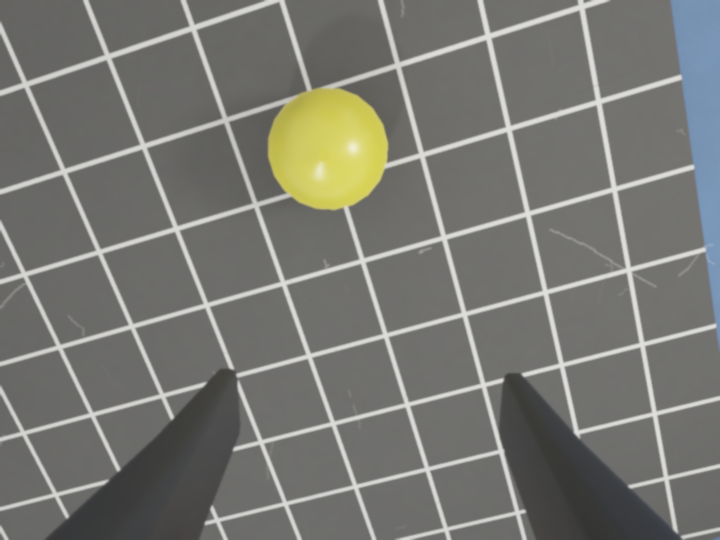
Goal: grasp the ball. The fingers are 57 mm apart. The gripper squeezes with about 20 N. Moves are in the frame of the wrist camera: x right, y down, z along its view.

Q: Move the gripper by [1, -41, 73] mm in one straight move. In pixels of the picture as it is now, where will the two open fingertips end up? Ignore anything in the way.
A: [286, 235] and [451, 236]

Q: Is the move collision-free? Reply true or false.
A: true

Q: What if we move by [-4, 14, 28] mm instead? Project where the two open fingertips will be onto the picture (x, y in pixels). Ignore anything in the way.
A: [245, 429] and [459, 433]

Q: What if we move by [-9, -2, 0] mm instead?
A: [197, 393] and [458, 397]

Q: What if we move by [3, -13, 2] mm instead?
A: [252, 341] and [510, 345]

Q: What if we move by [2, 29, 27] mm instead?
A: [267, 489] and [483, 493]
